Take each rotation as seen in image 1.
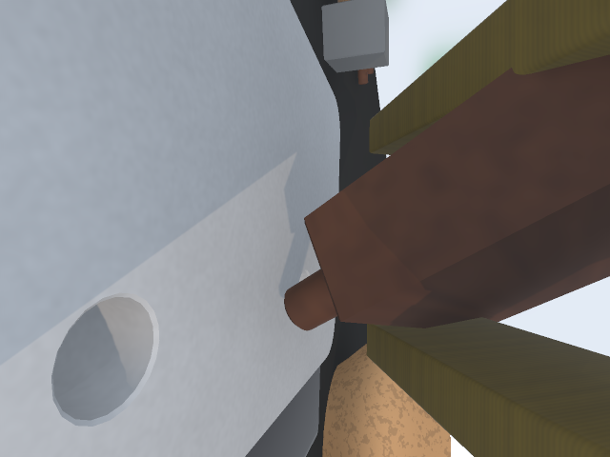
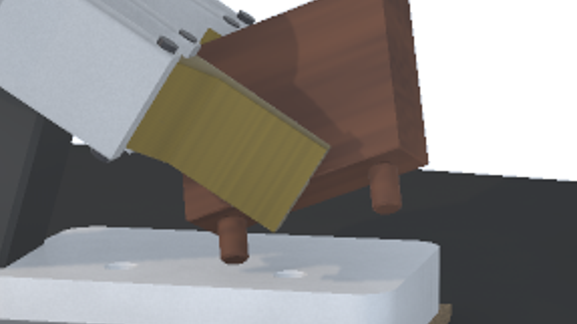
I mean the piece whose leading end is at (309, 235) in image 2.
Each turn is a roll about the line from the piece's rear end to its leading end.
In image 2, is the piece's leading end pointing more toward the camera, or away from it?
Toward

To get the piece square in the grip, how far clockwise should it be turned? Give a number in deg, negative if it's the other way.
-15
